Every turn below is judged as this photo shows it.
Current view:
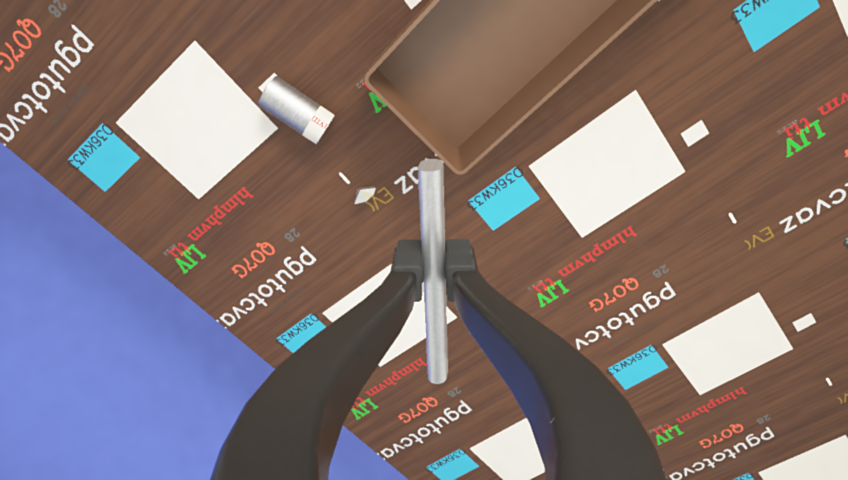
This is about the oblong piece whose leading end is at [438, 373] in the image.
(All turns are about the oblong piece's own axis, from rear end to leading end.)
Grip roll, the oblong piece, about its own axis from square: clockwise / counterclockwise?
clockwise
